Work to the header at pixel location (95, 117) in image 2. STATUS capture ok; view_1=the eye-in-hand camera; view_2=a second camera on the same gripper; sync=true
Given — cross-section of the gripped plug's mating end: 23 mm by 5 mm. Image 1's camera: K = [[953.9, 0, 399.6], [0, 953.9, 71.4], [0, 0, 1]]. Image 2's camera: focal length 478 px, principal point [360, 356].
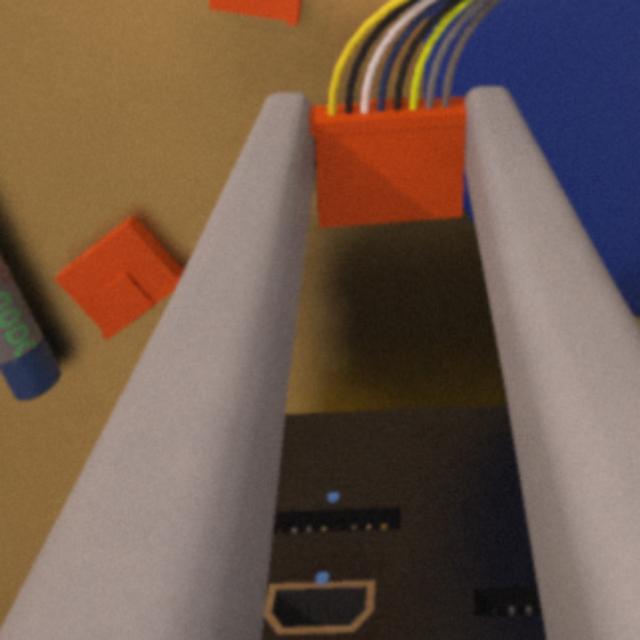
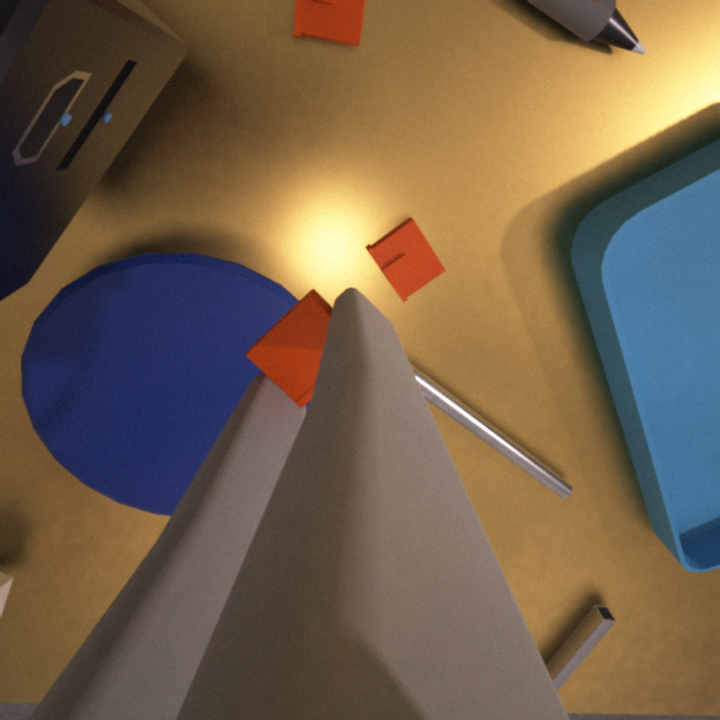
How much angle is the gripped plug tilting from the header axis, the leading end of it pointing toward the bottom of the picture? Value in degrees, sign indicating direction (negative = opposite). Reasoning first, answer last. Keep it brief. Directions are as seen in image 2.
Leading end at [278, 321]
10 mm back along its center line: [307, 350]
If it were straight, that would be at [310, 345]
The difference has a component of 5.1 px toward the bottom of the picture
At about 4.08 px/mm, that's 5.1 / 4.08 = 1.2 mm
Its back end leans asin(1.2 / 10) = 7° that way, so its leading end points toward the top of the picture
Final answer: -7
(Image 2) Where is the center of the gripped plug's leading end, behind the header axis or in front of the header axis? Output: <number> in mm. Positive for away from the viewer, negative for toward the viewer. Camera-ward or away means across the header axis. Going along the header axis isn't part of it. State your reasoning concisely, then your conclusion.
Image 2: leading end at [278, 321], header at [95, 117]
Image 1: leading end at [389, 214], header at [330, 520]
Let g be the gap along the axis, d the offset away from image 2's camera, and s the offset downward in image 2
s ≈ 9.8 mm
In image 2 it looks 51.6 mm out along the axis: 0.97 g + 0.23 d - 0.01 s = 51.6
In image 1 it looks 13.9 mm across the axis (right is positive): 0.43 d + 0.9 s = 13.9
Solving: g = 50.5 mm, d = 11.8 mm
Final answer: 11.8
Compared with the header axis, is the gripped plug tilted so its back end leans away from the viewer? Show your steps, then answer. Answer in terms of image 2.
If it were straight, the gripped plug would be seen about 103° from end-on
It's seen about 92° from end-on
Its back end leans 103 - 92 = 11° toward the viewer, so its leading end points away from the viewer
Final answer: no
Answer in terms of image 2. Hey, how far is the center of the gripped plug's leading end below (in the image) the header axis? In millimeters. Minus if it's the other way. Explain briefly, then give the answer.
Leading end at [278, 321], header at [95, 117]
Gap along the axis ≈ 50.3 mm
Pushed straight in, it lands at [76, 169]
Its miss has a component of 52.8 px toward the bottom of the picture
Scale that way ≈ 5.38 px/mm
Offset = 52.8 / 5.38 = 9.8 mm
Final answer: 9.8
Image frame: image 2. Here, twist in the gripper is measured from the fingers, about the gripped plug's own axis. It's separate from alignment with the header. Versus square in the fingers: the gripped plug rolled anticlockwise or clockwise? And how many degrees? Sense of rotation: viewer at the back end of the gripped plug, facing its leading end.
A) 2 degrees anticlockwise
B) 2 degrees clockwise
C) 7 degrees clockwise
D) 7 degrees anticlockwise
D
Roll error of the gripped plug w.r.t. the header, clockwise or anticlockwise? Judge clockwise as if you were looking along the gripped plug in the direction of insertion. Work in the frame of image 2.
anticlockwise
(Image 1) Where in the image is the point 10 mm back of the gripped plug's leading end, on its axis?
[389, 161]
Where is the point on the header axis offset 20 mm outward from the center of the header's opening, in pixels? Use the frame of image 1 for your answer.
[320, 414]
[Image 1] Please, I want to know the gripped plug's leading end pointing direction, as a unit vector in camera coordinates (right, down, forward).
[0.00, 0.90, 0.44]
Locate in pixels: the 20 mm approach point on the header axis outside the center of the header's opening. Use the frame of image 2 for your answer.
[194, 197]
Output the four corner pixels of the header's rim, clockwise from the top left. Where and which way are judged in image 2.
[128, 59], [137, 62], [67, 168], [54, 171]
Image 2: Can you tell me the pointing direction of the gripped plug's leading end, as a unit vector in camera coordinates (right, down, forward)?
[-0.69, -0.70, -0.21]
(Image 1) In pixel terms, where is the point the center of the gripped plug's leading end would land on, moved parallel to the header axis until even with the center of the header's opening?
[407, 484]
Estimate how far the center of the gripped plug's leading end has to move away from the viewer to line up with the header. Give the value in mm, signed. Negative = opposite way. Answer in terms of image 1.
-7.0
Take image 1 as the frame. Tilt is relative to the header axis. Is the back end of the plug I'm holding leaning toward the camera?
Yes.
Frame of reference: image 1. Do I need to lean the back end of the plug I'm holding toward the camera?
No.
